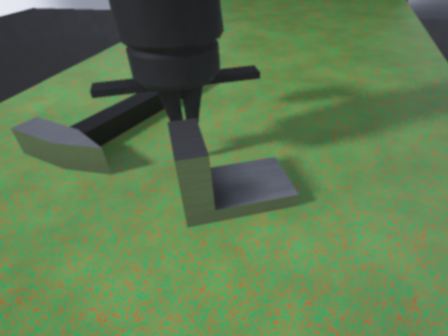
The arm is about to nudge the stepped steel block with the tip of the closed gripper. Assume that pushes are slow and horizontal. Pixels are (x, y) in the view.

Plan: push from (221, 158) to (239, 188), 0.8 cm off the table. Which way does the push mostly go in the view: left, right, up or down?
down

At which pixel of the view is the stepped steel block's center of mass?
(214, 177)

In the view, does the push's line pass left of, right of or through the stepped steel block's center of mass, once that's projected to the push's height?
Right of it

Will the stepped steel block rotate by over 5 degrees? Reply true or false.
true
